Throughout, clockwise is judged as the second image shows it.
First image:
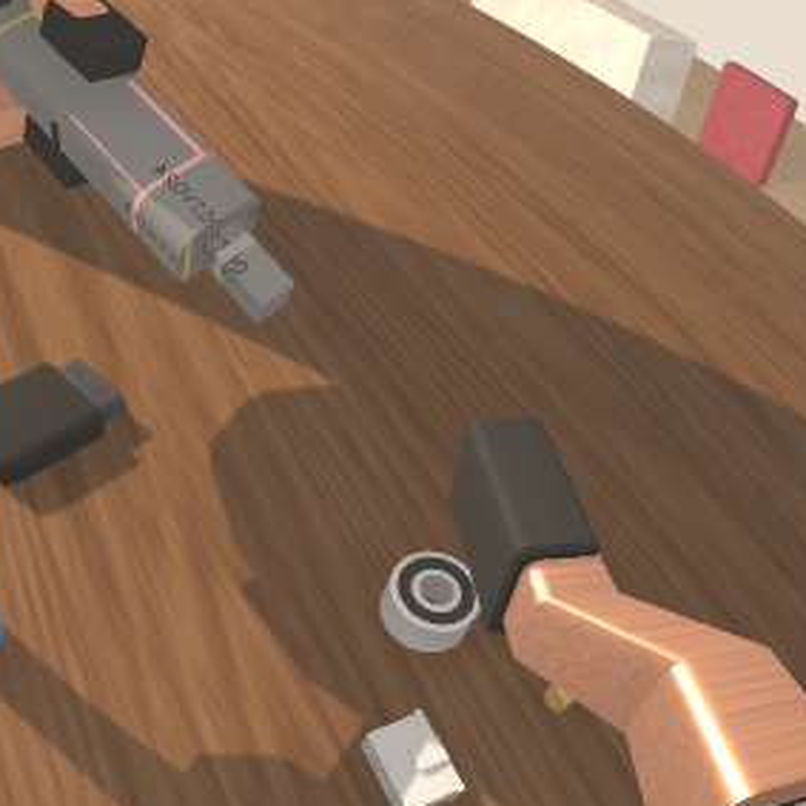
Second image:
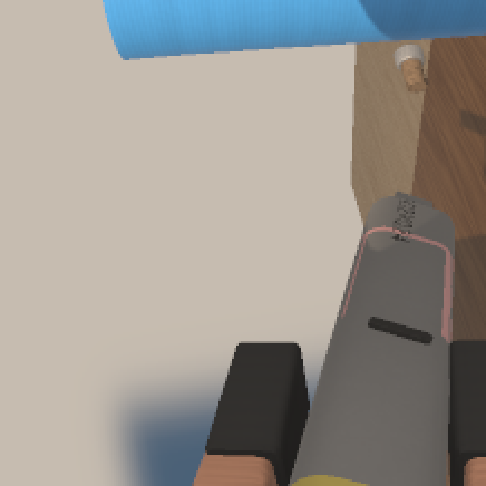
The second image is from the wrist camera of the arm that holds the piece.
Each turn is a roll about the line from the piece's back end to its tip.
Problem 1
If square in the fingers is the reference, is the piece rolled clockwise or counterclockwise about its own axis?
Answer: Clockwise
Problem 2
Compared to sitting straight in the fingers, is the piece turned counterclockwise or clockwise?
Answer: Clockwise
